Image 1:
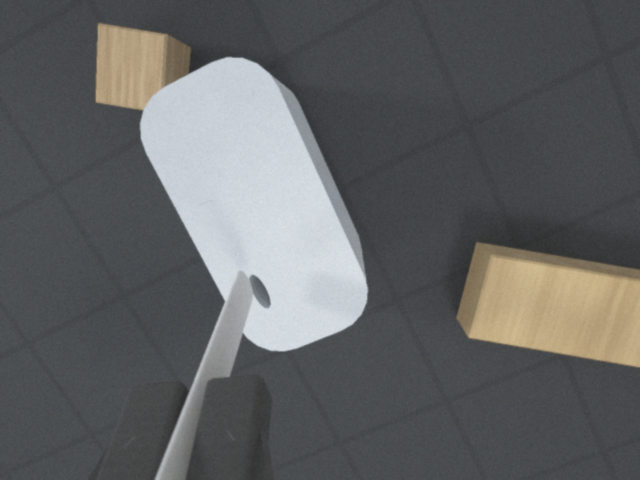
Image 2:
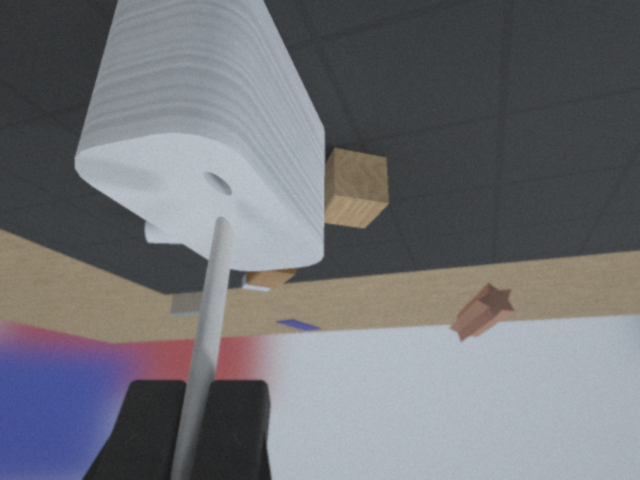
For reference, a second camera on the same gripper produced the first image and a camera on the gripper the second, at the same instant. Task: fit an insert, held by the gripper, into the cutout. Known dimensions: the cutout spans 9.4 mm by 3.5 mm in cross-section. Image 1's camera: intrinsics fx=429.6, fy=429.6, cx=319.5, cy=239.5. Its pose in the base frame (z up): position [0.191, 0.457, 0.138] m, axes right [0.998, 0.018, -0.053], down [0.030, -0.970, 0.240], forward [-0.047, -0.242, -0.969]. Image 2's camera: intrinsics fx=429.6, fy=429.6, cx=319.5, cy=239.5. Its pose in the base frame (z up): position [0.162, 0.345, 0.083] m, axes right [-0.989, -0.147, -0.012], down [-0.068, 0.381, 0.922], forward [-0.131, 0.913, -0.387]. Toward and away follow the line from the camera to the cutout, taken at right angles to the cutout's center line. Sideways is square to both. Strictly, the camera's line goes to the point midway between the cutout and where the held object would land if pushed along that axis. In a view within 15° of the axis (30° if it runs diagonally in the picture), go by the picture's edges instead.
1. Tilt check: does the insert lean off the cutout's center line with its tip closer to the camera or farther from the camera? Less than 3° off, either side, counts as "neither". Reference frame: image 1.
closer
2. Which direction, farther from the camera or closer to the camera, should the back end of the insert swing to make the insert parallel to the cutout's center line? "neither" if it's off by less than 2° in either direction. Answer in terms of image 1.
closer
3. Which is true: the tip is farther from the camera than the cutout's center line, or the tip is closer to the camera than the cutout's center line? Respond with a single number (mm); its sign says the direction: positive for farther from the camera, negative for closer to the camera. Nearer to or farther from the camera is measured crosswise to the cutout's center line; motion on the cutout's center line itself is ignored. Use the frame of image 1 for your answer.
-2.5
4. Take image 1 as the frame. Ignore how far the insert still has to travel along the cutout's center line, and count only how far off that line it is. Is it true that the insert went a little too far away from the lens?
No
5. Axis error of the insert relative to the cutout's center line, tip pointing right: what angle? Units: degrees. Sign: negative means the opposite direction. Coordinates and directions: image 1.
-8
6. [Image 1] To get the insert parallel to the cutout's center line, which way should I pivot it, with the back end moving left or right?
left
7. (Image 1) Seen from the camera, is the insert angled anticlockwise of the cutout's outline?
No
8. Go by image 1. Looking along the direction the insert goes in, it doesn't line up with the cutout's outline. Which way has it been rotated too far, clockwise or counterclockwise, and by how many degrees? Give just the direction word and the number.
clockwise 17
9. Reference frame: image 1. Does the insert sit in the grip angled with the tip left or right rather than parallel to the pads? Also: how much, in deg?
1° right
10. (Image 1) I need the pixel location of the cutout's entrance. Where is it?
(259,291)
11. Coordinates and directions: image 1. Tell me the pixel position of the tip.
(244,287)
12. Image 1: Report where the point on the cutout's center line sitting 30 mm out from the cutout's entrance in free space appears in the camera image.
(227,353)
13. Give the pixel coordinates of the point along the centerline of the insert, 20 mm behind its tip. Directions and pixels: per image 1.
(222,351)
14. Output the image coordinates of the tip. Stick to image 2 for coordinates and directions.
(224,231)
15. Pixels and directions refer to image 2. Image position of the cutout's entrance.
(218,184)
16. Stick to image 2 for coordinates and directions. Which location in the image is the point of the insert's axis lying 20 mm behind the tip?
(210,325)
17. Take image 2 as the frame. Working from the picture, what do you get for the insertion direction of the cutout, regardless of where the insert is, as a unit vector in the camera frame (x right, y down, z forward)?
[0.01, -0.92, 0.39]
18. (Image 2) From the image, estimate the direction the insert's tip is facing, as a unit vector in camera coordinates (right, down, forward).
[-0.01, -0.80, 0.60]
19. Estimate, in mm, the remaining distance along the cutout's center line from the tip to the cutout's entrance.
8.2 mm
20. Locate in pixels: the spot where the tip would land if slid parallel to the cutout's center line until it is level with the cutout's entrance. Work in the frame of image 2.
(228,194)
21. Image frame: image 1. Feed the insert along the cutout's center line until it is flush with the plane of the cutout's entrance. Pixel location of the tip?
(252,275)
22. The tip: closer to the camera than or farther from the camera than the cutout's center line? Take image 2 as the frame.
farther
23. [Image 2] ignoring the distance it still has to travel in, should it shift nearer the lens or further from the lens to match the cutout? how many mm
nearer the lens, 3.7 mm
